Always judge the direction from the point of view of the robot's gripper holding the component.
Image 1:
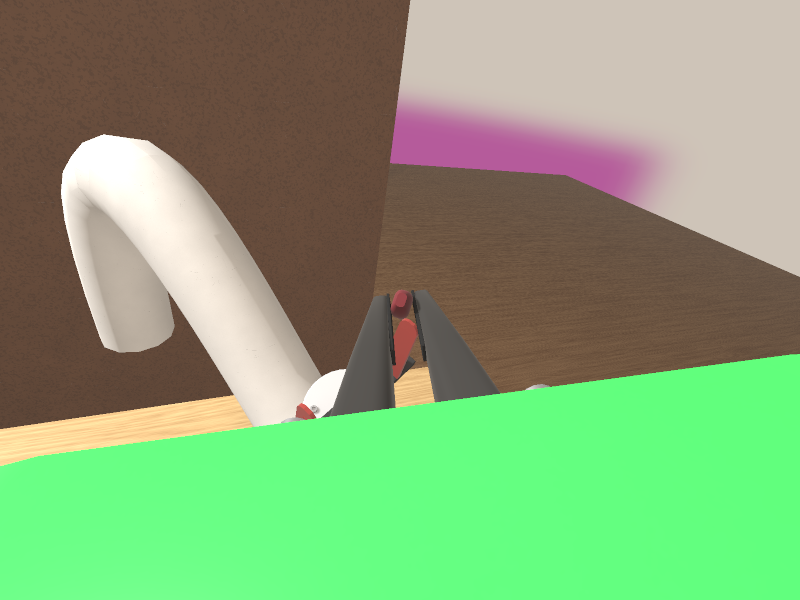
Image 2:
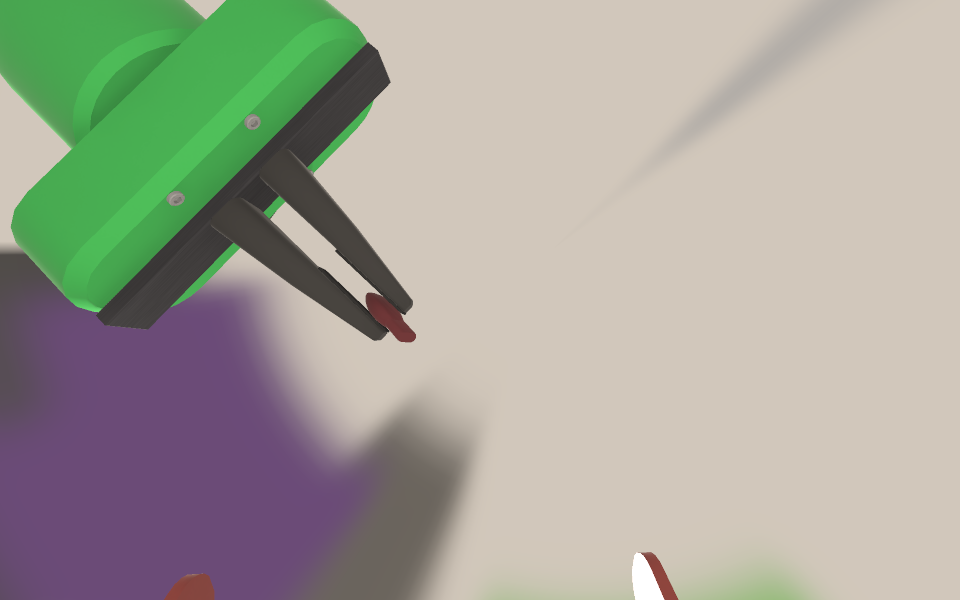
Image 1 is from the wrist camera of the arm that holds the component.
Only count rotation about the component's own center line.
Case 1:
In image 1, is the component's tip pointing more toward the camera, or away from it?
away
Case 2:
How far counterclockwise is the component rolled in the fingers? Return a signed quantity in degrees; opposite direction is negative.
-25
